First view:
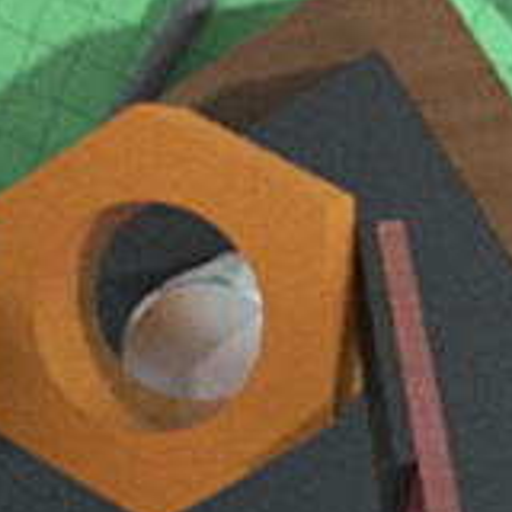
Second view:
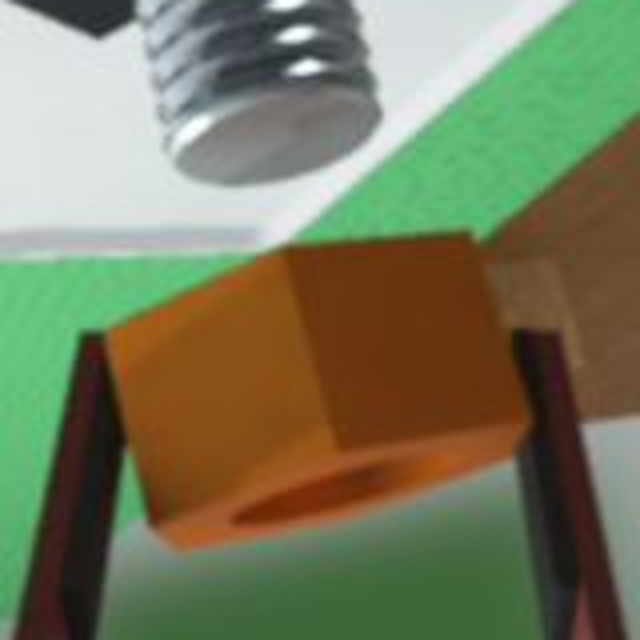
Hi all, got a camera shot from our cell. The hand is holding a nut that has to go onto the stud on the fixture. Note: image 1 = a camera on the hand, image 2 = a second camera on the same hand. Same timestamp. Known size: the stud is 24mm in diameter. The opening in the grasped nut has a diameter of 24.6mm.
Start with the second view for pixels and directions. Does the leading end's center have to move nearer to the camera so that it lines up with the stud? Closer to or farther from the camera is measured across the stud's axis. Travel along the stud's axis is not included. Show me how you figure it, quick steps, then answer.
The second view: leading end at (294, 306), stud at (277, 144)
The first view: leading end at (194, 297), stud at (205, 366)
Let g be the gap along the axis, d the offset away from the second view's camera, and s the offset to the right in the second view
s ≈ -2.1 mm
In the second view it looks 17.5 mm out along the axis: 0.92 g + 0.39 d = 17.5
In the first view it looks -7.0 mm across the axis (down is positive): -0.78 d - 0.63 s = -7.0
Solving: g = 14.5 mm, d = 10.7 mm
Answer: yes
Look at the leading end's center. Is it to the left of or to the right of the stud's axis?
left
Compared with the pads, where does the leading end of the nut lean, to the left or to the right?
left
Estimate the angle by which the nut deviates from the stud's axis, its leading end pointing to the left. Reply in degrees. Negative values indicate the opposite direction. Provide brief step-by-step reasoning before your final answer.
Leading end at (294, 306)
20 mm back along its center line: (344, 486)
If it were straight, that would be at (334, 488)
The difference has a component of 9.3 px to the right
At about 9.69 px/mm, that's 9.3 / 9.69 = 1.0 mm
Its tail end leans asin(1.0 / 20) = 3° that way, so its leading end points to the left
Answer: 3
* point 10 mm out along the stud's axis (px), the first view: (189, 380)
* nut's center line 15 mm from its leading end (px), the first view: (159, 312)
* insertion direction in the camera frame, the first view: [0.22, 0.02, 0.98]
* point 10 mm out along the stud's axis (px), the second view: (297, 232)
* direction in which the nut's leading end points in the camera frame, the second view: [-0.26, -0.90, 0.34]
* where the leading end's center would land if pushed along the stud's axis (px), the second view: (267, 184)
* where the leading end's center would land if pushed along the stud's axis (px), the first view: (216, 283)
